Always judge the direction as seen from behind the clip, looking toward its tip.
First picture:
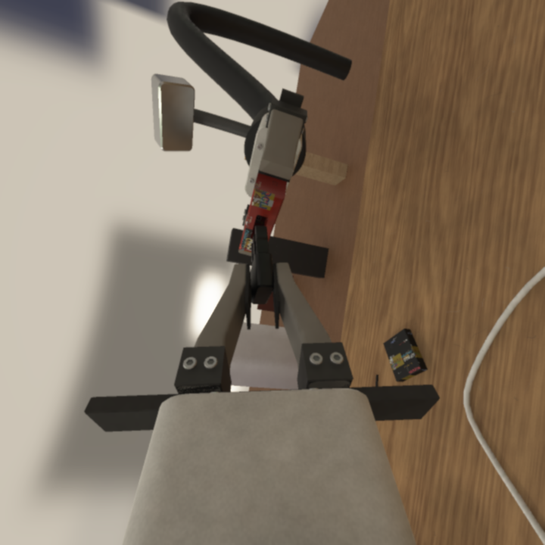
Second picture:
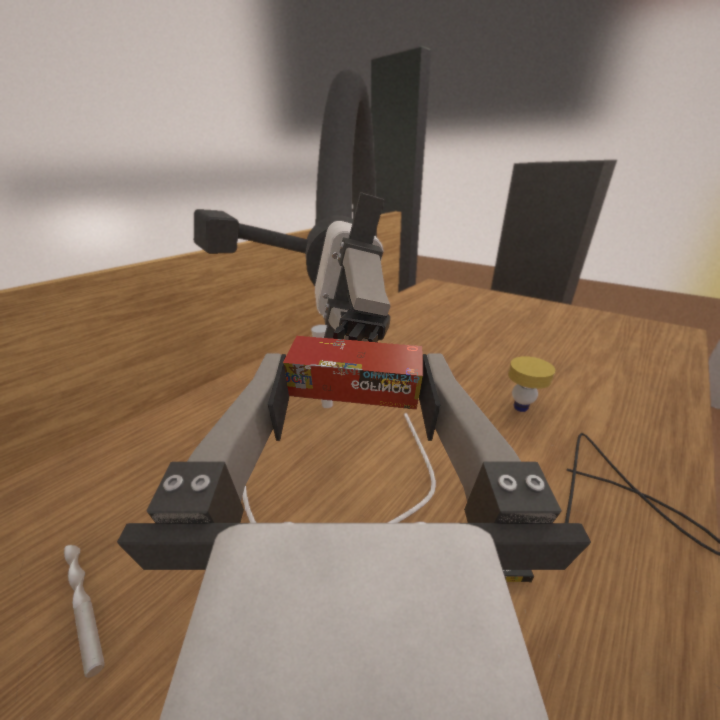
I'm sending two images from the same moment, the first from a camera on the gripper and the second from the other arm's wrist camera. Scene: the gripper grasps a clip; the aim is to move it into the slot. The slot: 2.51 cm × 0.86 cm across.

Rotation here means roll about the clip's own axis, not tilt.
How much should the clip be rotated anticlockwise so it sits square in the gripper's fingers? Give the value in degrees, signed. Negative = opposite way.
10
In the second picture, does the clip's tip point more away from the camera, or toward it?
Toward
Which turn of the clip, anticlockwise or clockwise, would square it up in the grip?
Anticlockwise
